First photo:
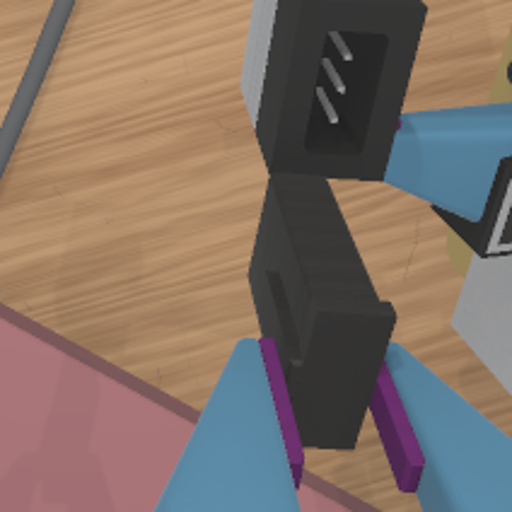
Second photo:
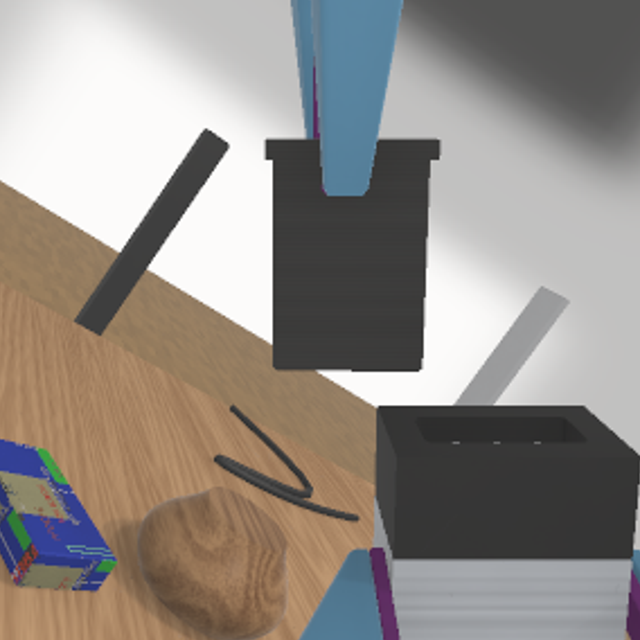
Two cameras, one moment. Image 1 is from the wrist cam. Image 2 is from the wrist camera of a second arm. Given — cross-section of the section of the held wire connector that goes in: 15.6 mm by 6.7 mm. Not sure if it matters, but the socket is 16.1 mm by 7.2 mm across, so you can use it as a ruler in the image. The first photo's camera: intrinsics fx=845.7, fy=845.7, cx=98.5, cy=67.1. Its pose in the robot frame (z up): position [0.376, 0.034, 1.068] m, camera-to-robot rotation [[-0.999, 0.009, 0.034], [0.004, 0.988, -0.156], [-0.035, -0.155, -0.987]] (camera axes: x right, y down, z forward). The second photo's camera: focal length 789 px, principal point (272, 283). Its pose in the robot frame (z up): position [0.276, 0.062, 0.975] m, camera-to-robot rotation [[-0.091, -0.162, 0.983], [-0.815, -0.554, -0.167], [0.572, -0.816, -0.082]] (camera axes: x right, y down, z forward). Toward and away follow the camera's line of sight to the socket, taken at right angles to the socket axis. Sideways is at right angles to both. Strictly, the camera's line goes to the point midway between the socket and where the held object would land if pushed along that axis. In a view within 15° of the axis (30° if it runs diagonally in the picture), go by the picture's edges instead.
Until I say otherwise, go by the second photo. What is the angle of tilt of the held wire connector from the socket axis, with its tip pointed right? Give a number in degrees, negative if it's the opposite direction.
0.0
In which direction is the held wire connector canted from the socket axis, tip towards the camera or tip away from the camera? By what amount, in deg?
0.0 deg
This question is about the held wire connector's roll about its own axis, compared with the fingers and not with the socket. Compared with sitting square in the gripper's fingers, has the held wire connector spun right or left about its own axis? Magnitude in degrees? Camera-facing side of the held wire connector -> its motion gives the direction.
3.9 deg left
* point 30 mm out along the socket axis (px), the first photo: (437, 264)
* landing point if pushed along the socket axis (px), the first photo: (276, 201)
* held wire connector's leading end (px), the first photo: (285, 227)
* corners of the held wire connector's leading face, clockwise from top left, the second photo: (274, 353), (414, 354), (423, 372), (272, 371)
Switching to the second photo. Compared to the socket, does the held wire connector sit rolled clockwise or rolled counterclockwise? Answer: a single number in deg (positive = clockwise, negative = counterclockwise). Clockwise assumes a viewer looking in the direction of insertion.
1.6
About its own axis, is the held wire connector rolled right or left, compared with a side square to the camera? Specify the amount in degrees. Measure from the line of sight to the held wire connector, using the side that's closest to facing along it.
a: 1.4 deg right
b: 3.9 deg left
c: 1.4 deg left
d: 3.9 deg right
d
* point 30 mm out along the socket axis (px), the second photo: (515, 130)
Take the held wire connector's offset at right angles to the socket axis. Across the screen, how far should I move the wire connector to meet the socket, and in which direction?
15.9 mm to the right
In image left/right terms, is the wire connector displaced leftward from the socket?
Yes
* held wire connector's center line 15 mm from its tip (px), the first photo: (314, 317)
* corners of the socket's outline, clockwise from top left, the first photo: (326, 30), (390, 34), (361, 156), (301, 153)
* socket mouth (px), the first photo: (344, 95)
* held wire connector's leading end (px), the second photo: (345, 362)
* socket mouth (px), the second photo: (498, 429)
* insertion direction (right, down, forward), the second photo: [0.00, 0.98, 0.19]
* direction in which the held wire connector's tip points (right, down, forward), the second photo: [0.00, 0.98, 0.19]
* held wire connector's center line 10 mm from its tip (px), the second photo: (347, 271)
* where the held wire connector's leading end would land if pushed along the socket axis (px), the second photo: (345, 410)
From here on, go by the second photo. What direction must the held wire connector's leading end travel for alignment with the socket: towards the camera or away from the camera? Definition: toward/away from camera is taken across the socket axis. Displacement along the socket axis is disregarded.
towards
